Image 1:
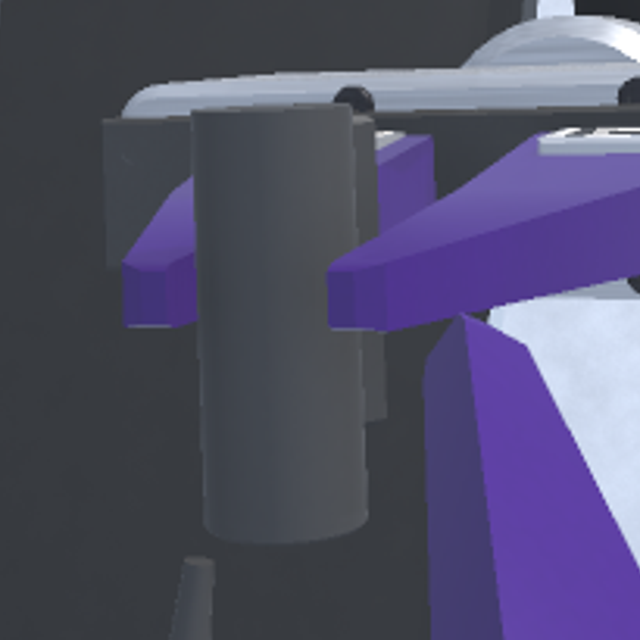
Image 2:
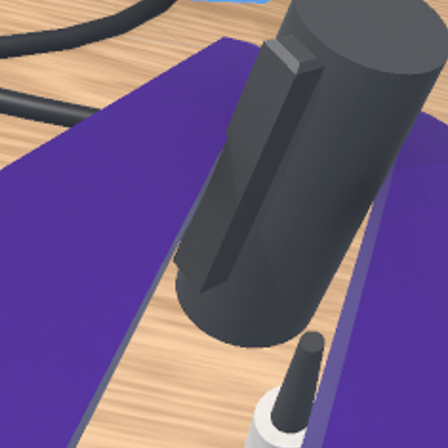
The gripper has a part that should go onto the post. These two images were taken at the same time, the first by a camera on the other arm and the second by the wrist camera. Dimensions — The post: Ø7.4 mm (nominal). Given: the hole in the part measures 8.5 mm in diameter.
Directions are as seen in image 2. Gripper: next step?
Swing the part's upper end 8° left and 3° closer to the camera, pivoting on its lower end. Shift the part 6.4 mm right and 0.7 mm closer to the camera. Then slide it straight on.
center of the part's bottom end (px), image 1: x=286, y=523
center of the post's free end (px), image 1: x=199, y=561
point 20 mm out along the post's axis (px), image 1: x=231, y=290
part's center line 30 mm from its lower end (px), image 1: x=271, y=110
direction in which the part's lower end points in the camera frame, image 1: [0.04, 1.00, -0.05]
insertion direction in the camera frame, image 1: [-0.12, 0.99, -0.06]
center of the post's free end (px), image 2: x=312, y=341
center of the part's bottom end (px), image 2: x=247, y=291
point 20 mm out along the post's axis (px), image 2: x=359, y=181
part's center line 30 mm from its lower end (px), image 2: x=374, y=21
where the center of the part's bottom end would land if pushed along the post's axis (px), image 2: x=240, y=321
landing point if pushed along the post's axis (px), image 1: x=279, y=580
